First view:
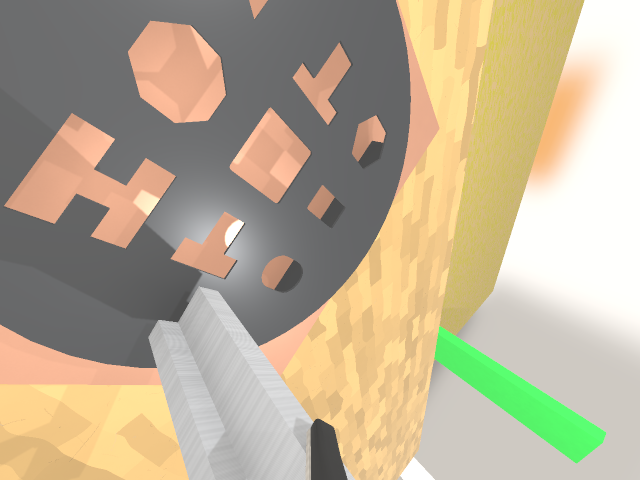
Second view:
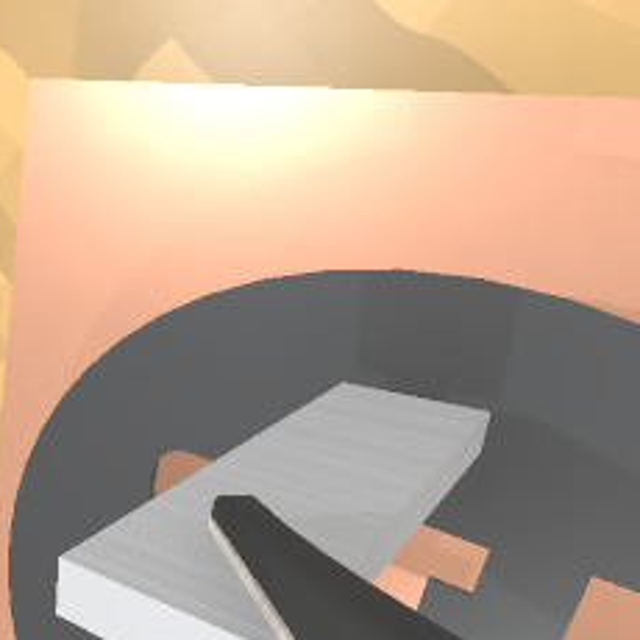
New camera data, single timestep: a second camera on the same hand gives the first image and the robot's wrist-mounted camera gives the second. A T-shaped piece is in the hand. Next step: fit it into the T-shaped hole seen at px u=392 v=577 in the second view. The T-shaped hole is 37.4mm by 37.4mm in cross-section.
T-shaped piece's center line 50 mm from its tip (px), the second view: [328, 523]
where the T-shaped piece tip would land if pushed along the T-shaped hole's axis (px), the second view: [414, 445]
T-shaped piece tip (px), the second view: [398, 457]
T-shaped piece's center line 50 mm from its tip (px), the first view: [227, 377]
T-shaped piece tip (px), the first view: [193, 314]
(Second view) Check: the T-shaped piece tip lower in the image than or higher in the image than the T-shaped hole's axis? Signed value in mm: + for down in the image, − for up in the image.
-39.9
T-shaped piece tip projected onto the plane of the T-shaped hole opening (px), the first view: [187, 302]
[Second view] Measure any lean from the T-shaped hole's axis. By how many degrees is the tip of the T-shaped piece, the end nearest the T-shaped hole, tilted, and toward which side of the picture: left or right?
1.9° to the left
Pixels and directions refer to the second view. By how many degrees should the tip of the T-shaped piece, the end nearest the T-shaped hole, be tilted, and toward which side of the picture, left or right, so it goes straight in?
1.9° to the right
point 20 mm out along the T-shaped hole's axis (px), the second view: [367, 604]
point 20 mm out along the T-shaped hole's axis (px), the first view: [231, 258]
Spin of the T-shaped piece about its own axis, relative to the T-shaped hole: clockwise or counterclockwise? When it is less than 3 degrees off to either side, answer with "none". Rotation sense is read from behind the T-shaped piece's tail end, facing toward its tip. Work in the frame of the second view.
counterclockwise
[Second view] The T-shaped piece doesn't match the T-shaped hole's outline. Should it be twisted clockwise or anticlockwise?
clockwise
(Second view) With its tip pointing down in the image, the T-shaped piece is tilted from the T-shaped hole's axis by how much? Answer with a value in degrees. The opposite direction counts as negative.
-1.0
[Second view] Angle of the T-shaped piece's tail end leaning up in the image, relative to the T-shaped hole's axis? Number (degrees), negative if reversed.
-1.0
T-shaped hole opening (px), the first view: [217, 244]
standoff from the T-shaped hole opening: 12.4 mm
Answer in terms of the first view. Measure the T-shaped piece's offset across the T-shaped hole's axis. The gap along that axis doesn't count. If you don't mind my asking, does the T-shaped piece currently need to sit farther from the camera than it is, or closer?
closer
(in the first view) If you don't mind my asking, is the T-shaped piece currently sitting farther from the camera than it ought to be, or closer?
farther
